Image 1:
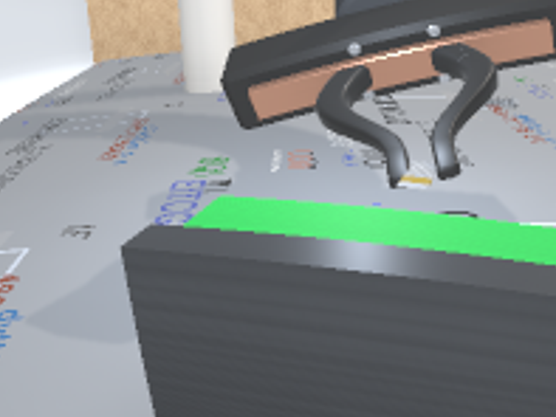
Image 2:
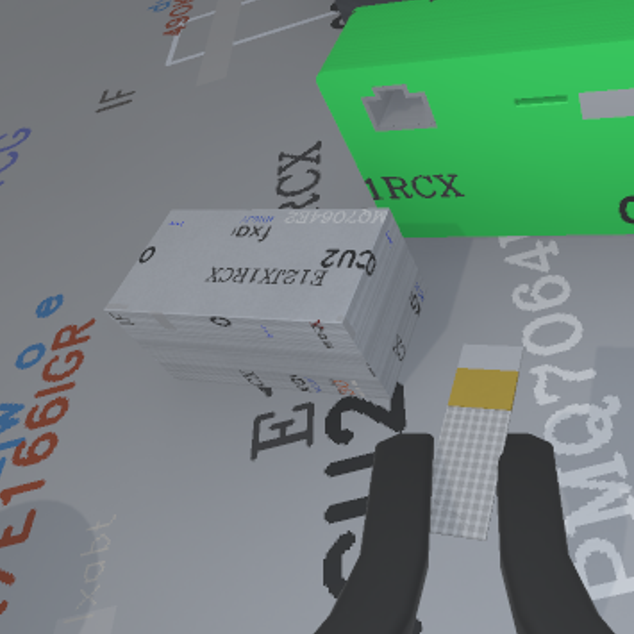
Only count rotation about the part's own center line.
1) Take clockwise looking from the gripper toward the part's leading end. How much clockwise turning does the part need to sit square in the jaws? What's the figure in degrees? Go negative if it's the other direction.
16

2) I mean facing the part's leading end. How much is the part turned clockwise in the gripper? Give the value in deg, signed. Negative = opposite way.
16
